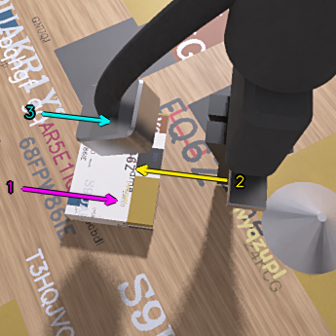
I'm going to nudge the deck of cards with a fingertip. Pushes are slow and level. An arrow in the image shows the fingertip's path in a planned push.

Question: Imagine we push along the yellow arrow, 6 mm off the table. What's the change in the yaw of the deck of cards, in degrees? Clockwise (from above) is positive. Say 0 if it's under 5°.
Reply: 0
